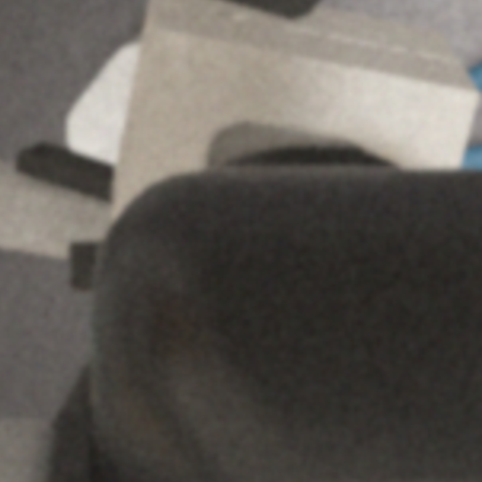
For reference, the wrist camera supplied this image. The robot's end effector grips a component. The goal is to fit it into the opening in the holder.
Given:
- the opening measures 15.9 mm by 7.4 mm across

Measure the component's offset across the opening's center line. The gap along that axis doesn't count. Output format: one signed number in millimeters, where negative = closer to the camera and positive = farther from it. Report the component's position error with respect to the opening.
-1.6

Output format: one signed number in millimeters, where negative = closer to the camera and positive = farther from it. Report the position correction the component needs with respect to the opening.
1.6

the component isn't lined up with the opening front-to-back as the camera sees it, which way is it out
forward, toward the camera

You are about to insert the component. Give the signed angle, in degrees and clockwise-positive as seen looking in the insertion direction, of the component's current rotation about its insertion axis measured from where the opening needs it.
-12°

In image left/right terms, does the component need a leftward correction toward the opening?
Yes

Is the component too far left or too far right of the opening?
right

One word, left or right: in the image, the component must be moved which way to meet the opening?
left
